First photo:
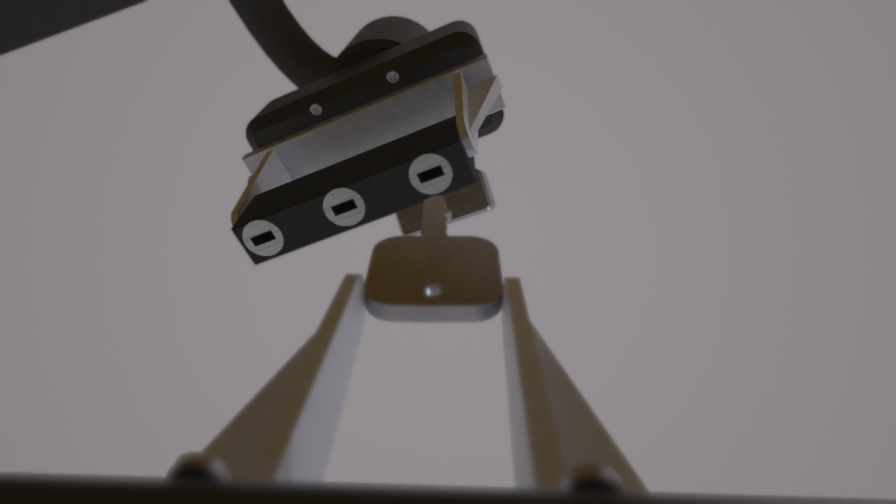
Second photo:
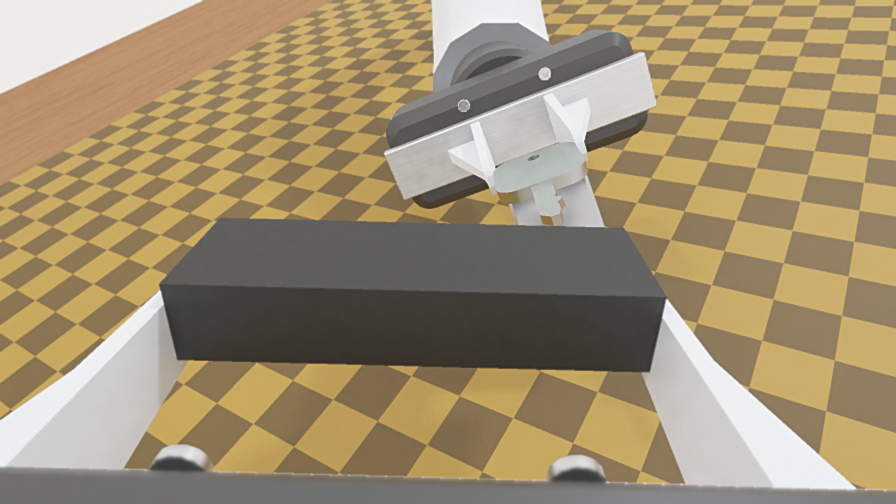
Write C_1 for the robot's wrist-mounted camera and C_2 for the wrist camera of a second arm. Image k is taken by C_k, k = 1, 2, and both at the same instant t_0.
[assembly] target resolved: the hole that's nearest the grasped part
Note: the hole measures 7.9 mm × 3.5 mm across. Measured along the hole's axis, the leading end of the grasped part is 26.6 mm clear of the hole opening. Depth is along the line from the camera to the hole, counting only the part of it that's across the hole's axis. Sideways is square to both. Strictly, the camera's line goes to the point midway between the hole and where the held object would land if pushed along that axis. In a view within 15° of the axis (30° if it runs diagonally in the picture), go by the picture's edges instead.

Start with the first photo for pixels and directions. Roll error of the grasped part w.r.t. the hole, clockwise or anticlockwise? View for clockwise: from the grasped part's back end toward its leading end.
clockwise

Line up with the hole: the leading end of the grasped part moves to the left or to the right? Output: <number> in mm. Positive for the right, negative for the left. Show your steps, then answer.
Leading end at (438, 200), hole at (430, 174)
Gap along the axis ≈ 26.6 mm
Pushed straight in, it lands at (440, 162)
Its miss has a component of 8.7 px to the right
Scale that way ≈ 3.34 px/mm
Offset = 8.7 / 3.34 = 2.6 mm
So: -2.6

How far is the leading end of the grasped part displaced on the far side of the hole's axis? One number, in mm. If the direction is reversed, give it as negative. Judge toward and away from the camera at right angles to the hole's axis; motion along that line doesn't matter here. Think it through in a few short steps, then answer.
Leading end at (438, 200), hole at (430, 174)
Gap along the axis ≈ 26.6 mm
Pushed straight in, it lands at (440, 162)
Its miss has a component of 12.6 px nearer to the camera
Scale that way ≈ 3.13 px/mm
Offset = 12.6 / 3.13 = 4.0 mm
So: -4.0

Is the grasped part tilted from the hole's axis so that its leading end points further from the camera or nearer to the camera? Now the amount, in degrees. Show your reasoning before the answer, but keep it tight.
Leading end at (438, 200)
30 mm back along its center line: (435, 259)
If it were straight, that would be at (435, 259)
The difference has a component of 0.0 px further from the camera
At about 4.04 px/mm, that's 0.0 / 4.04 = 0.0 mm
Its back end leans asin(0.0 / 30) = 0° that way
So: 0°
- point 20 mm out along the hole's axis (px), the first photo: (428, 202)
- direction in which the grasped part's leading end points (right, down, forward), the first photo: [0.01, -0.50, 0.86]
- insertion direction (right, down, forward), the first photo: [0.01, -0.50, 0.86]
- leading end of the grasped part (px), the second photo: (556, 219)
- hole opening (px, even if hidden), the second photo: (558, 261)
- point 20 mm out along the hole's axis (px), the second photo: (544, 221)
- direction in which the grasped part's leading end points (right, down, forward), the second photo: [-0.02, 0.45, -0.89]
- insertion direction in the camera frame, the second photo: [-0.02, 0.45, -0.89]
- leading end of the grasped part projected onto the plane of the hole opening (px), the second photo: (577, 272)

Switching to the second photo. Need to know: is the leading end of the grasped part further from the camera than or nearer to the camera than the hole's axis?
further

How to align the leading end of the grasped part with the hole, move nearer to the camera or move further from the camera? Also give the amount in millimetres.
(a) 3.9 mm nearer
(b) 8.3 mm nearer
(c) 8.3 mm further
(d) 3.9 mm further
a

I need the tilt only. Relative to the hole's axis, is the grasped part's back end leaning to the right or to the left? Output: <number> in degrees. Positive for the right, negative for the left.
0
